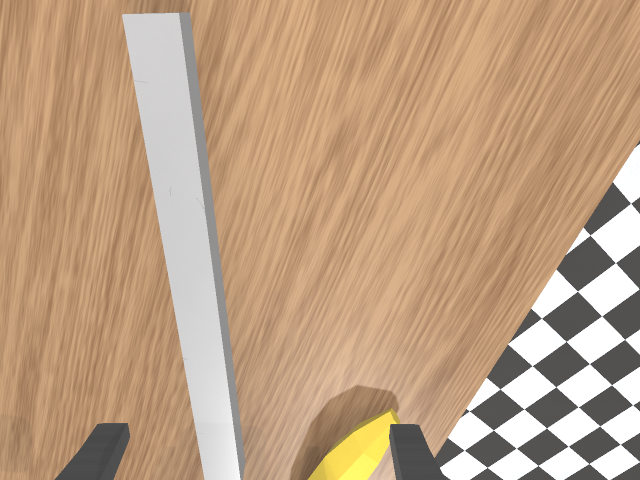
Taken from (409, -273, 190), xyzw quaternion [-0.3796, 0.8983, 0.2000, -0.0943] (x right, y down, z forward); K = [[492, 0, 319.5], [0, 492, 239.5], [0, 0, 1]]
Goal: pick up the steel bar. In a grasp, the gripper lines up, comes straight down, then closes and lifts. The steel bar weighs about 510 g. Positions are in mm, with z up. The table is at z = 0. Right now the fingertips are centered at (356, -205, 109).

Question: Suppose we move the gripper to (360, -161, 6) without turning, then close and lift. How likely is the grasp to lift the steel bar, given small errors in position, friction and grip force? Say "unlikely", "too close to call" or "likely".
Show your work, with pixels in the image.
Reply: Open fingertips: (137, 292) and (271, 293)
Their height above the table: 6 mm
Way in: clear.
The fingers overlap it by 10 mm from their tips.
Width at the pads: 18 mm
Once gripped, the pads press on it head-on.
Weight: about 510 g
Center of mass: (199, 296), 1 mm horizontally from the middle of where it's gripped
The pads can hold that.
Answer: likely

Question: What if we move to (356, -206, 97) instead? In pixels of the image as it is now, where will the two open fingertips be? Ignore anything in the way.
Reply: (147, 388) and (385, 390)

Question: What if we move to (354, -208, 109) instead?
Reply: (144, 426) and (405, 426)

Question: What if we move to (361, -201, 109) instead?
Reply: (100, 427) and (362, 428)

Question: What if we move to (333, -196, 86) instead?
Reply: (204, 425) and (407, 425)
